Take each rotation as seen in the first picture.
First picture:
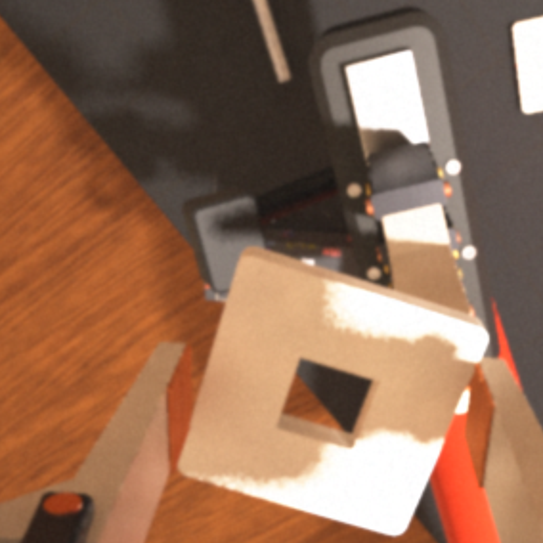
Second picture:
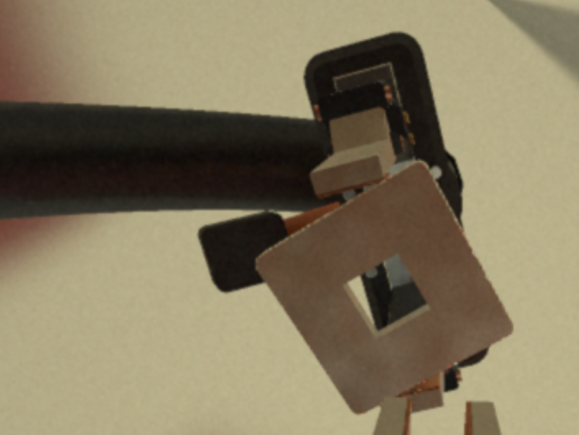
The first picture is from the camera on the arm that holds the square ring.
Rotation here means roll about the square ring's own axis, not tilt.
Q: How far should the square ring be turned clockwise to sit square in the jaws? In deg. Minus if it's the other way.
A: -16
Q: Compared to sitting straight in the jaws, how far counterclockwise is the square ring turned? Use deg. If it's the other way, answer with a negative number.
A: -16
